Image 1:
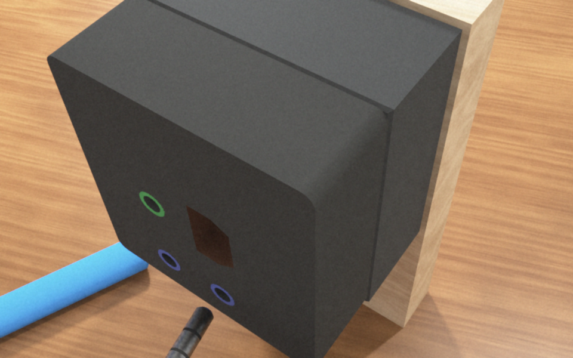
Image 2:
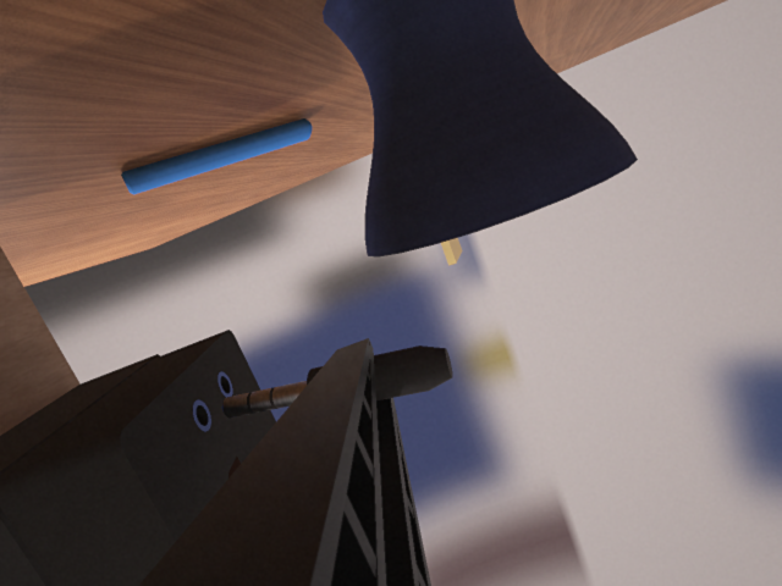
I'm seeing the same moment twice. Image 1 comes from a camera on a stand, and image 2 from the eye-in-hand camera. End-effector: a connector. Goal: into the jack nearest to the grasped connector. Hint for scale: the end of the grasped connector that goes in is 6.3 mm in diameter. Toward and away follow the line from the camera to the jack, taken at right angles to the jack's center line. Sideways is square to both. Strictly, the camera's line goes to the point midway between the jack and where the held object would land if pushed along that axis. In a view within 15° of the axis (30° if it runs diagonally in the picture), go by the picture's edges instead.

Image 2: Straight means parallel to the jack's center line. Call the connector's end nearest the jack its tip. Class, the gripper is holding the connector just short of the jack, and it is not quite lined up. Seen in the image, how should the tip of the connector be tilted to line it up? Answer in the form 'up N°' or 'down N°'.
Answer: down 8°
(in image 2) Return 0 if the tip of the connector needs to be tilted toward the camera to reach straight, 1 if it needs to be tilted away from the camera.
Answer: 0
